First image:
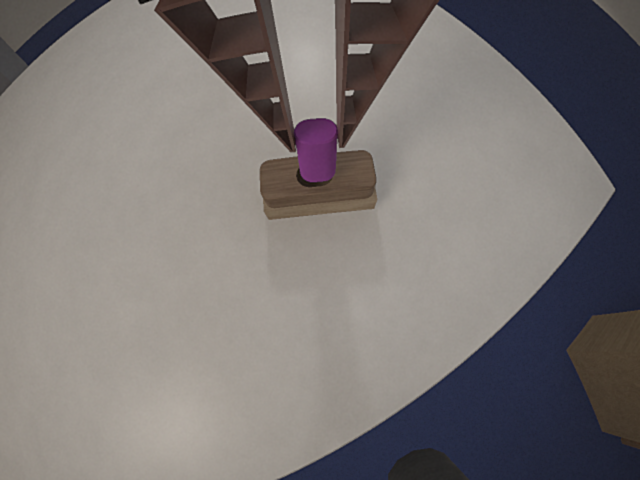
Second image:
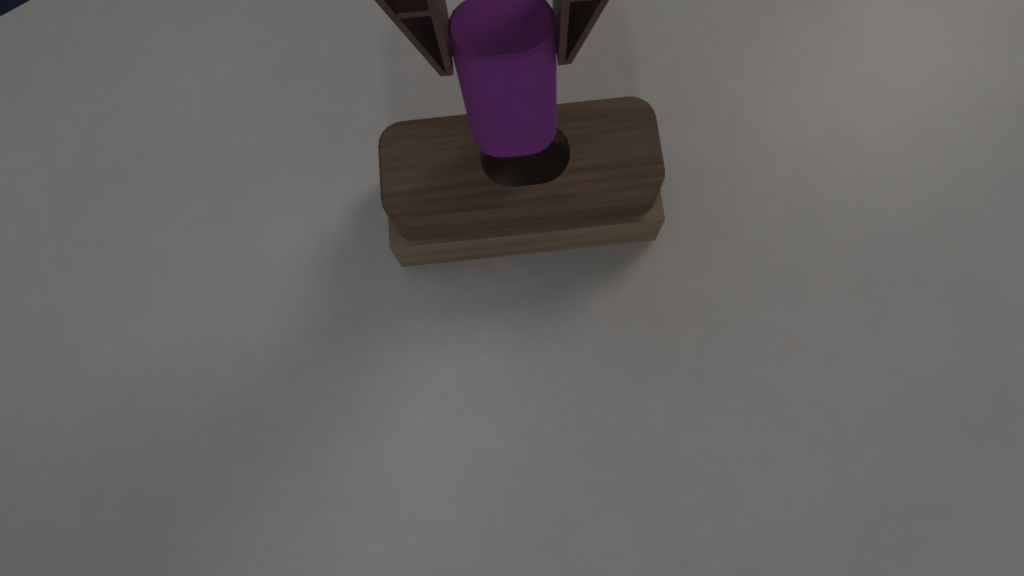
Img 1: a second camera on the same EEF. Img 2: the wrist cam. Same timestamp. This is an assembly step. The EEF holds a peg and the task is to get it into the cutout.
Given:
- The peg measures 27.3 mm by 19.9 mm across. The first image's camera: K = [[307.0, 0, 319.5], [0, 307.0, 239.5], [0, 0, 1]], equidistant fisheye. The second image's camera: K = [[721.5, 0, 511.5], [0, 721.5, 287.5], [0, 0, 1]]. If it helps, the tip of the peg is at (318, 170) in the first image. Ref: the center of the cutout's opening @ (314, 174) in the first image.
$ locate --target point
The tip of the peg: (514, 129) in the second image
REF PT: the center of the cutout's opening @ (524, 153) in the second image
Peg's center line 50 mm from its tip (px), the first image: (316, 134)
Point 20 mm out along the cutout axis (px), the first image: (313, 161)
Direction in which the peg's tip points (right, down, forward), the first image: [0.02, 0.25, 0.97]
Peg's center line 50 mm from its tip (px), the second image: (502, 35)
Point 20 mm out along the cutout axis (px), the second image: (523, 125)
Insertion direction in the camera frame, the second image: [0.04, 0.26, 0.97]
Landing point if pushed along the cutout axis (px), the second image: (515, 145)
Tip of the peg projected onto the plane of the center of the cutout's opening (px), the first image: (318, 177)
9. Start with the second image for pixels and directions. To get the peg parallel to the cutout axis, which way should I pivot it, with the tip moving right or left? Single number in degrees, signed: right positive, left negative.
-1
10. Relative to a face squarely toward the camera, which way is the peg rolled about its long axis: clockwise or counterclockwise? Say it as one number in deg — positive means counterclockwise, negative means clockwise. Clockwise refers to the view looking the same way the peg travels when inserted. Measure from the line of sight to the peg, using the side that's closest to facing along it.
-2
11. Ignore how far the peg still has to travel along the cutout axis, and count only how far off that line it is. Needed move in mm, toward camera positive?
3.2 mm
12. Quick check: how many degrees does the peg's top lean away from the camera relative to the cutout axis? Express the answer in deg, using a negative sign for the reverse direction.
1
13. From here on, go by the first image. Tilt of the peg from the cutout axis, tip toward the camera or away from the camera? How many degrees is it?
Away, 1°
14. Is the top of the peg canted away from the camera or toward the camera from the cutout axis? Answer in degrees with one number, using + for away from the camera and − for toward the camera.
-1
